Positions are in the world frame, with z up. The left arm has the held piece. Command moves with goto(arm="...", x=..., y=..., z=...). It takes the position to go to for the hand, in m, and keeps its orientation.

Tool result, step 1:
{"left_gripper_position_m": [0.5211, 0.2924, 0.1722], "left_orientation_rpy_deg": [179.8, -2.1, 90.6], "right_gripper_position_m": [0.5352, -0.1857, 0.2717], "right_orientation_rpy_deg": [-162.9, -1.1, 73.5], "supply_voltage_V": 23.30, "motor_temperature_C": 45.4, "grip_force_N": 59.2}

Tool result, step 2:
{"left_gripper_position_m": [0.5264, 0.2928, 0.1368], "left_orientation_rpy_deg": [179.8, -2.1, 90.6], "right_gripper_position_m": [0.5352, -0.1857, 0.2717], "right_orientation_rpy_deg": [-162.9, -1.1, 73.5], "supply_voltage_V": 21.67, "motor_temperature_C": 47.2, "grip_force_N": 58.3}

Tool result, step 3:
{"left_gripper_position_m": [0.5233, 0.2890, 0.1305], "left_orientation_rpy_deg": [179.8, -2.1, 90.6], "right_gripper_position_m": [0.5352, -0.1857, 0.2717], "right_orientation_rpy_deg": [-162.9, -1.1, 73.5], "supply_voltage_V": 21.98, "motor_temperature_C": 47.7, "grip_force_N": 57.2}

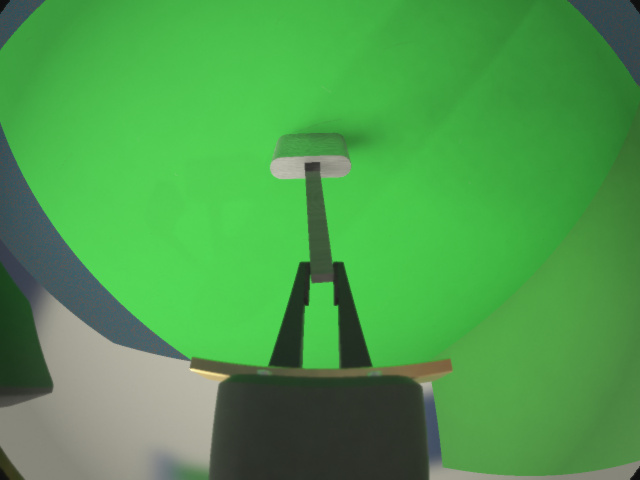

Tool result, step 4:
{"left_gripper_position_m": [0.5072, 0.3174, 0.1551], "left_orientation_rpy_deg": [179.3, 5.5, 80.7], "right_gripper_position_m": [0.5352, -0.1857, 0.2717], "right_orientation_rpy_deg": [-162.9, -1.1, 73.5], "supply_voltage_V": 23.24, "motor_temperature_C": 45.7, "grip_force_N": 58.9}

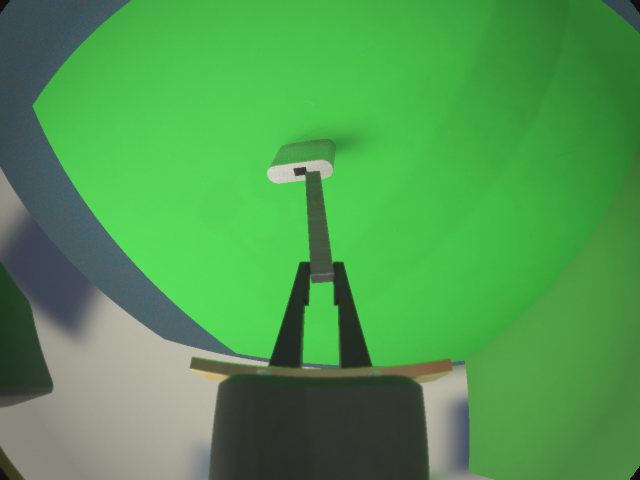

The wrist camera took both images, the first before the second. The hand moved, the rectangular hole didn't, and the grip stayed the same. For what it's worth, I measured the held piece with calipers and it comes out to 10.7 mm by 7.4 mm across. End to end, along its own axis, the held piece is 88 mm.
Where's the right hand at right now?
[0.5352, -0.1857, 0.2717]
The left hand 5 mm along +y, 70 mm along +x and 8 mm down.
goto(arm="left", x=0.5772, y=0.3224, z=0.1471)
